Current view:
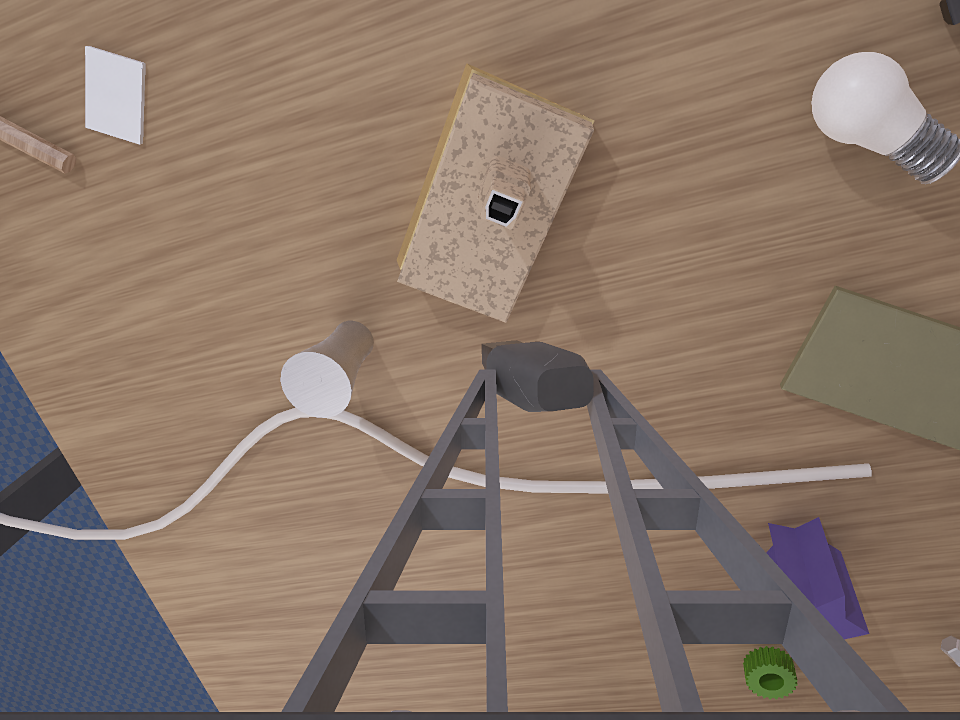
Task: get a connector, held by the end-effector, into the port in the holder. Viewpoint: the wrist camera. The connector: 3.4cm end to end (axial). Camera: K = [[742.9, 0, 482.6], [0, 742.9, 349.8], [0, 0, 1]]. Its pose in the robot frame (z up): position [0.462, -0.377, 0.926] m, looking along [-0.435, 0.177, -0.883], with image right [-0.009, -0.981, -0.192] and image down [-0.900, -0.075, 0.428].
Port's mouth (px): (501, 209)
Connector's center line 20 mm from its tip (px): (534, 374)
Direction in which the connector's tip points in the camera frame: [-0.32, -0.14, 0.94]
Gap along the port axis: 88.3 mm
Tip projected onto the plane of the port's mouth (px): (511, 222)
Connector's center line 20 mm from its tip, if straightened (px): (494, 409)
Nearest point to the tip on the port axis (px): (485, 340)
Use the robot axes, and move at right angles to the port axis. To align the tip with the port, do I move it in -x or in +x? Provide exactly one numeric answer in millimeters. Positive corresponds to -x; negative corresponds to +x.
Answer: -4.3
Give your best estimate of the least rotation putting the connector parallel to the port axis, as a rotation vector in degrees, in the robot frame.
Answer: [-22, -19, -4]
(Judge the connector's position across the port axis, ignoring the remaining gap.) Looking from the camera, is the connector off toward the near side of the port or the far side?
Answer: Far side
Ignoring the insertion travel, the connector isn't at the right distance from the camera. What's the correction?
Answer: Bring it closer to the camera.
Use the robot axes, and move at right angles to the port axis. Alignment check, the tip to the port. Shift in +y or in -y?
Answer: +y
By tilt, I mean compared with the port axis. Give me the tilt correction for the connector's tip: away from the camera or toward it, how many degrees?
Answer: Toward the camera, 22.5°
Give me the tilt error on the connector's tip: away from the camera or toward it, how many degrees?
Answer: Away from the camera, 22.5°
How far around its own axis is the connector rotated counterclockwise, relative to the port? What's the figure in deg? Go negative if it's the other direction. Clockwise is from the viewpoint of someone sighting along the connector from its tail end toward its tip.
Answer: +21.4
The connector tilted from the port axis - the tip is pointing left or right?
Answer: Left
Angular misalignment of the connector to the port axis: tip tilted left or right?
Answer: Left
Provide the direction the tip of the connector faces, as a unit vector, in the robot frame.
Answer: [-0.28, 0.49, -0.83]
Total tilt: 29.7°
